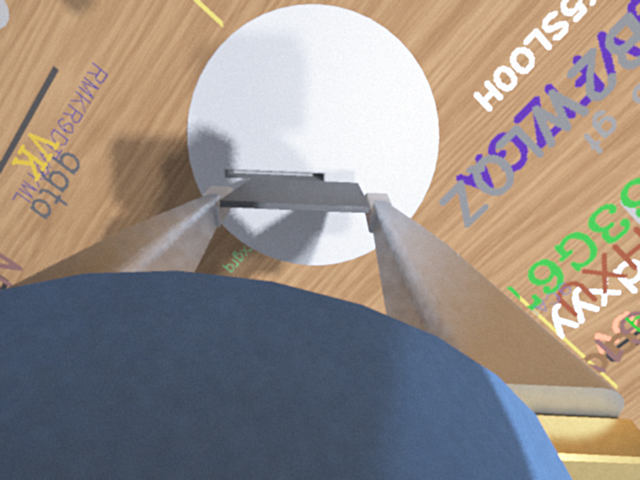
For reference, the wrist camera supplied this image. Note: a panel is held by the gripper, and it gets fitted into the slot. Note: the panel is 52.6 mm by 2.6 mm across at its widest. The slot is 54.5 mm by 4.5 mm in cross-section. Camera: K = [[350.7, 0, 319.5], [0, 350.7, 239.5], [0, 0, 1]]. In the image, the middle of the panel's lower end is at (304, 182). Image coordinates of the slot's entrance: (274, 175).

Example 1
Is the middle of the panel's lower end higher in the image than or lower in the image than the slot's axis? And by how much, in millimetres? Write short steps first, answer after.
Leading end at (304, 182), slot at (274, 175)
Gap along the axis ≈ 20.2 mm
Pushed straight in, it lands at (306, 177)
Its miss has a component of 1.3 px toward the bottom of the picture
Scale that way ≈ 1.85 px/mm
Offset = 1.3 / 1.85 = 0.7 mm
So: Lower, 0.7 mm

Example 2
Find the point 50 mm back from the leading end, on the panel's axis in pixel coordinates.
(295, 205)

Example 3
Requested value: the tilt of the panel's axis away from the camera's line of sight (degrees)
10°

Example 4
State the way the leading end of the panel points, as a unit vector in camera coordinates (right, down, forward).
[0.02, -0.32, 0.95]

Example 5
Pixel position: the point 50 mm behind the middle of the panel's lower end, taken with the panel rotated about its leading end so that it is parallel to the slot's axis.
(295, 205)

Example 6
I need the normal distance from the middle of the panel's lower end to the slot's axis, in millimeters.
17.8 mm
